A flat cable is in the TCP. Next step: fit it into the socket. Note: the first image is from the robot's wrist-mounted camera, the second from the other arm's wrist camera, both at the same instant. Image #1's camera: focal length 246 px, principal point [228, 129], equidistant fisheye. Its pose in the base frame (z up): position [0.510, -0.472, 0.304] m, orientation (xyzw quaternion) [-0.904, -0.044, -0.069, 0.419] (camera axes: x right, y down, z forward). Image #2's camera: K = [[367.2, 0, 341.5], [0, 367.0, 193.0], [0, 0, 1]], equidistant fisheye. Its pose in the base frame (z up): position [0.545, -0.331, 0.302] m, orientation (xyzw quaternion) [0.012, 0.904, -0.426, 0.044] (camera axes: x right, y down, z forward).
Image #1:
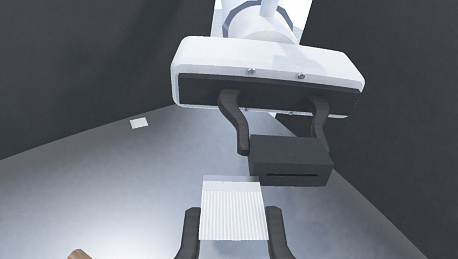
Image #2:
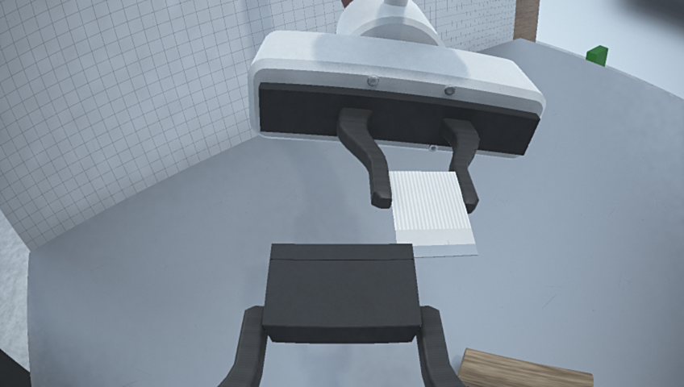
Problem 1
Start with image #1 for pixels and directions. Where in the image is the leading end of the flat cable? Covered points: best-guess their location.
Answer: [231, 176]
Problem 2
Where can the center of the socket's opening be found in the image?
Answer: [293, 175]
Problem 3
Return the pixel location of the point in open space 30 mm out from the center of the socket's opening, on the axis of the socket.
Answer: [308, 225]
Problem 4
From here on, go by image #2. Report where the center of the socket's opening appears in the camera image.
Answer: [341, 257]
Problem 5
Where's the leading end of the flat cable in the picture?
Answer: [439, 256]
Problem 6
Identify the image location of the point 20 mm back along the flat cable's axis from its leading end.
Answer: [429, 204]
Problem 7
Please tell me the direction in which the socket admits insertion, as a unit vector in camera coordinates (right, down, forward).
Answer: [0.00, 0.76, -0.65]
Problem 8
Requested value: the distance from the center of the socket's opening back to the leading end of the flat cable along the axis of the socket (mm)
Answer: 0
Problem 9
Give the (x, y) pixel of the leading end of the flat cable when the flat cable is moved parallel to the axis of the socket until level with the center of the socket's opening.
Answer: [439, 257]
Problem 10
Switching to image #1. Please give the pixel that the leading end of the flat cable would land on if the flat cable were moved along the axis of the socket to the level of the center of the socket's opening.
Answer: [231, 175]
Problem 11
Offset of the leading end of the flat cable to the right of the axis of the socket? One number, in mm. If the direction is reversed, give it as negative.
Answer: -28
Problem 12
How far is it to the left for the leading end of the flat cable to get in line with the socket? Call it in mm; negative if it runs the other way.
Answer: -28
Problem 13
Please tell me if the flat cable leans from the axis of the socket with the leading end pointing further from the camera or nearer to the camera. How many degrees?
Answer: 0 degrees
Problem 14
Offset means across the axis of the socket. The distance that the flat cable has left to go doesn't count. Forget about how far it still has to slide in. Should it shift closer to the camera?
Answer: No
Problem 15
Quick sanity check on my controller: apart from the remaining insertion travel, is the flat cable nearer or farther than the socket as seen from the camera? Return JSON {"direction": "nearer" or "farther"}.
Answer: {"direction": "nearer"}
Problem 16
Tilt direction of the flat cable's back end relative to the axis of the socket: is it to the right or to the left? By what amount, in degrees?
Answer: 1 degree right
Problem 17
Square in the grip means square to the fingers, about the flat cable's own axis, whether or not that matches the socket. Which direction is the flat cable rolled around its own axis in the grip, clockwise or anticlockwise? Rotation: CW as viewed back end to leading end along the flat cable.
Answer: clockwise
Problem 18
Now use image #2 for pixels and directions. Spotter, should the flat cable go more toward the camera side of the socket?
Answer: Yes
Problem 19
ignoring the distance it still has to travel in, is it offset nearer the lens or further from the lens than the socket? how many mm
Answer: further from the lens, 6 mm
